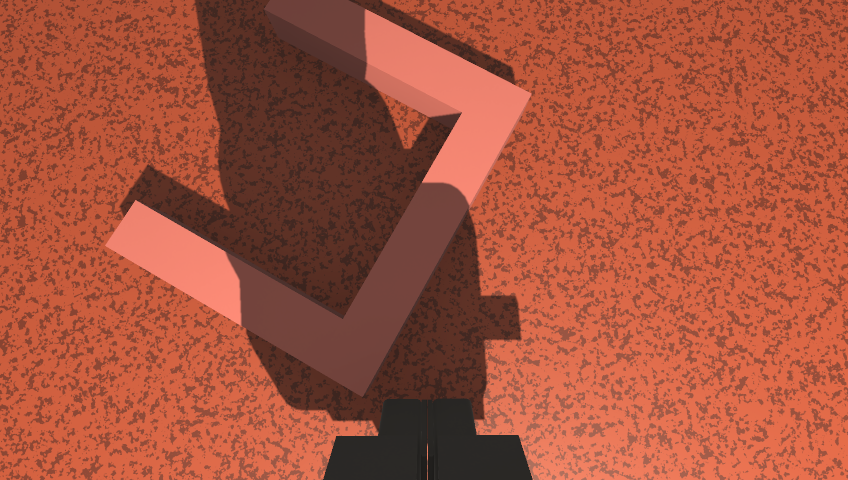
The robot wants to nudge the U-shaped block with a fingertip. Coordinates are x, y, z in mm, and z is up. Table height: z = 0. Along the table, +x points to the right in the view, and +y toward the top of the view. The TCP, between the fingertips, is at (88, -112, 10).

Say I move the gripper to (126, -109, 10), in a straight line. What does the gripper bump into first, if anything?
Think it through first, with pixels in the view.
Path of the gripper's tip: (427, 431) to (539, 422)
Height above the table: 10 mm to 10 mm
Nothing is in the way.
Answer: Nothing

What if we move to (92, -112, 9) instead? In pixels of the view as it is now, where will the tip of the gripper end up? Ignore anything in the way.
(438, 430)

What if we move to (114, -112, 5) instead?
(501, 428)
